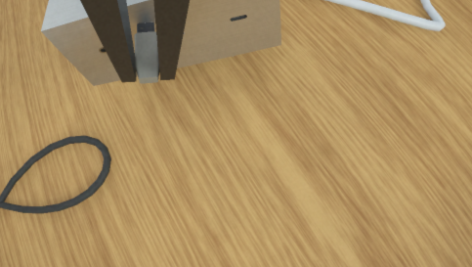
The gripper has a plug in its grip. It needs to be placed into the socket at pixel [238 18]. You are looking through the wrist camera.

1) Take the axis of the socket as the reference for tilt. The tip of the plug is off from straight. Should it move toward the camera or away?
away

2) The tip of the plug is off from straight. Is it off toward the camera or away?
toward

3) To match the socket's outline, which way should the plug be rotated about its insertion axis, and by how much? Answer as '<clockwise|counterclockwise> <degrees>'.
counterclockwise 16

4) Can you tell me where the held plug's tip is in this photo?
(145, 23)

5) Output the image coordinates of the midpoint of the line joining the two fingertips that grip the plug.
(148, 72)

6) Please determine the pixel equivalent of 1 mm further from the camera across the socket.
1.4

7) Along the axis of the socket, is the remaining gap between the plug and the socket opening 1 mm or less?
yes

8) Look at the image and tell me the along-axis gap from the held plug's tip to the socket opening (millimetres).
0.3 mm

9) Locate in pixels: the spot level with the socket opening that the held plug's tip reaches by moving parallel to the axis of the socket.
(145, 23)

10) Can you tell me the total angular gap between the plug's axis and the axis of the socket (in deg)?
4°
